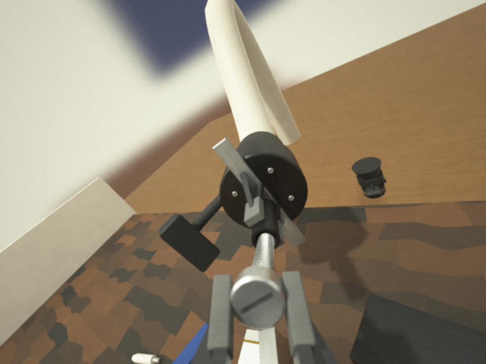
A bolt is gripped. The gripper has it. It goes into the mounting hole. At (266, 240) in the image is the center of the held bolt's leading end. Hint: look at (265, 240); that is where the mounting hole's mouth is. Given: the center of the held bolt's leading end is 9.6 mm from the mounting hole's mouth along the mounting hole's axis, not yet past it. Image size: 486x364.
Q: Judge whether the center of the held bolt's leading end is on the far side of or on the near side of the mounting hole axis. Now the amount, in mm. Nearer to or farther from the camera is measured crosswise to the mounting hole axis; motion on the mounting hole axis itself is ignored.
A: Near side, 8 mm

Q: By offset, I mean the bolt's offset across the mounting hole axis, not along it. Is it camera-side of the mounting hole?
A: Yes.

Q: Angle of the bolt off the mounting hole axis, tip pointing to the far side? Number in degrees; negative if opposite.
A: 21

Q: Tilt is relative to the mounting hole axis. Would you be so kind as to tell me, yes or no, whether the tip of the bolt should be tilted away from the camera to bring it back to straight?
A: No

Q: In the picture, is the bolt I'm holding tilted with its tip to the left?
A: No

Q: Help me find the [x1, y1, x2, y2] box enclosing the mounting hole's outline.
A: [257, 233, 274, 247]

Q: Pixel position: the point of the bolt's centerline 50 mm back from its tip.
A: (260, 281)

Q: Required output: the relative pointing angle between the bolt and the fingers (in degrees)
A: 36 degrees

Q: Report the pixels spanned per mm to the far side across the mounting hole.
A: 1.2

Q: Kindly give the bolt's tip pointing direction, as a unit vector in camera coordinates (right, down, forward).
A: [0.15, -0.07, 0.99]

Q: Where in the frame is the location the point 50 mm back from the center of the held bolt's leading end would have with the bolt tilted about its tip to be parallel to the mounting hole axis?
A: (270, 318)

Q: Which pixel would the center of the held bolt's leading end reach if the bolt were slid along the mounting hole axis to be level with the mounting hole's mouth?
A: (265, 231)
